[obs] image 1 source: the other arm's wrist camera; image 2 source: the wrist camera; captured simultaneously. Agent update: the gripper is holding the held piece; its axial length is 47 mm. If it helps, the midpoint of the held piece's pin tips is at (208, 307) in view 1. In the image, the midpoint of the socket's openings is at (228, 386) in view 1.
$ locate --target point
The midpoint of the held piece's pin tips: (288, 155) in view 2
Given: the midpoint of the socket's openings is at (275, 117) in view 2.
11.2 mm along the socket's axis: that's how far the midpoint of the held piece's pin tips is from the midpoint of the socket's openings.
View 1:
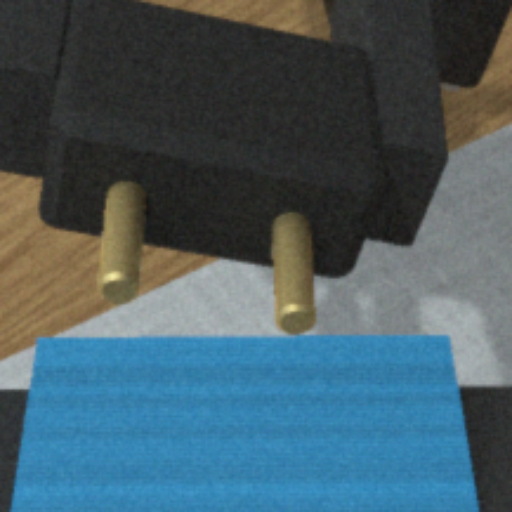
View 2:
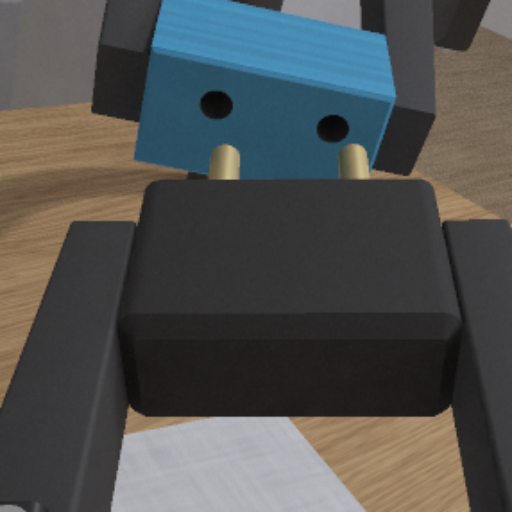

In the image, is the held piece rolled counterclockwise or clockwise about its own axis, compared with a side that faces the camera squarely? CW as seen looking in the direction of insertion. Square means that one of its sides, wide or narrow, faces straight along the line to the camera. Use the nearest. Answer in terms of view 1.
counterclockwise
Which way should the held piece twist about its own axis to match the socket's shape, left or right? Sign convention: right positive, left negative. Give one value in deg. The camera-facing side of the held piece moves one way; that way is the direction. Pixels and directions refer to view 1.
-13
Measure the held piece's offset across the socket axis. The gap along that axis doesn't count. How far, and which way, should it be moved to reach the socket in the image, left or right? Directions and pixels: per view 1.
2.1 mm right
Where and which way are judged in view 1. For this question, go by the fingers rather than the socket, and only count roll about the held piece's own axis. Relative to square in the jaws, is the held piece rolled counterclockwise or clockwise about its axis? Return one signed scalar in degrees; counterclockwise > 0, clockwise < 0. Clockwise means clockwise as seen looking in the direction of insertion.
0
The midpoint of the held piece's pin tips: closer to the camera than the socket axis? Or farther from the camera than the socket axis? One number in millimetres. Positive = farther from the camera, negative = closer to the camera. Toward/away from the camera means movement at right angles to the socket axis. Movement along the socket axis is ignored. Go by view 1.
-0.5
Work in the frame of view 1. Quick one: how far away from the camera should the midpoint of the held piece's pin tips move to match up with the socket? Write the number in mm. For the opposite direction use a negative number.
0.5
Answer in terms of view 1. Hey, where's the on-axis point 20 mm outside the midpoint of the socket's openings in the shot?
(228, 257)
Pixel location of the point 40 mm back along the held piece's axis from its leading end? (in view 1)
(212, 96)
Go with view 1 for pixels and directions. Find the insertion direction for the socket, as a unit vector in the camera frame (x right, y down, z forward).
[0.00, 0.74, -0.67]
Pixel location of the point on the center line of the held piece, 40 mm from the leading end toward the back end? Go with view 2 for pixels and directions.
(289, 338)
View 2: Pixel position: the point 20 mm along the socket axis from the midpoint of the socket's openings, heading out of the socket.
(273, 188)
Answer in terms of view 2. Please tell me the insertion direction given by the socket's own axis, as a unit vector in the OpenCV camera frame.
[0.01, -0.63, 0.78]
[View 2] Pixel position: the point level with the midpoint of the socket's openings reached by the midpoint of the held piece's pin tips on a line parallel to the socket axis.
(288, 117)
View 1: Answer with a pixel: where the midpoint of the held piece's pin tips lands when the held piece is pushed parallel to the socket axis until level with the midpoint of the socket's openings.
(206, 383)
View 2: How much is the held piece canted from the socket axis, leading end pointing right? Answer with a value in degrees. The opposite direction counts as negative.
0
